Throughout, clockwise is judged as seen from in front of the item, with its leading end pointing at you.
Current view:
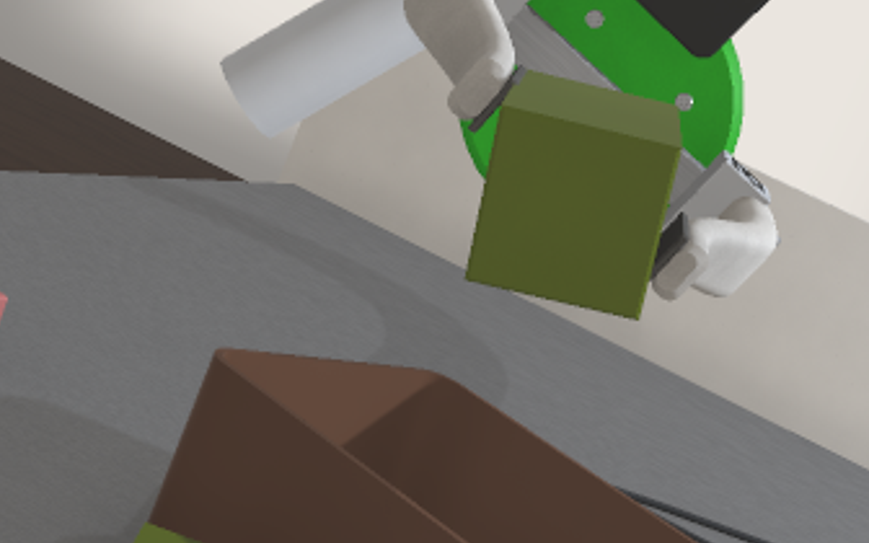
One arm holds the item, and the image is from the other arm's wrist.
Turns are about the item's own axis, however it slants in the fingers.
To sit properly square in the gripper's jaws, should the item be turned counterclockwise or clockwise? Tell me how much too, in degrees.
29.0° clockwise
